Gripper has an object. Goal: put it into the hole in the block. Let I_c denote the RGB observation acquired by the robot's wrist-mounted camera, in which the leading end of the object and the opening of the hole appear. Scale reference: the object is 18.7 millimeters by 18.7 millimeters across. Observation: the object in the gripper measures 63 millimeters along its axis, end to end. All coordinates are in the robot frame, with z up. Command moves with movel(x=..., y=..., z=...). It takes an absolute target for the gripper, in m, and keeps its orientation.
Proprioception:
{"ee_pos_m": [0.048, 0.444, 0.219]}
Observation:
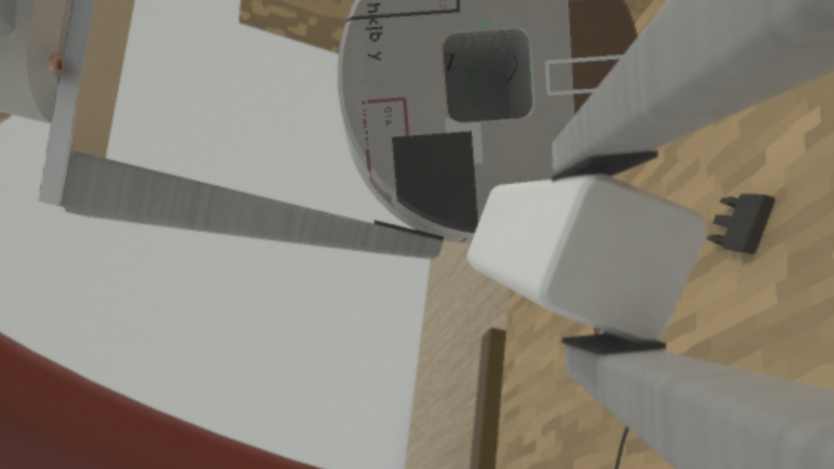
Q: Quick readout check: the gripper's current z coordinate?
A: 0.219
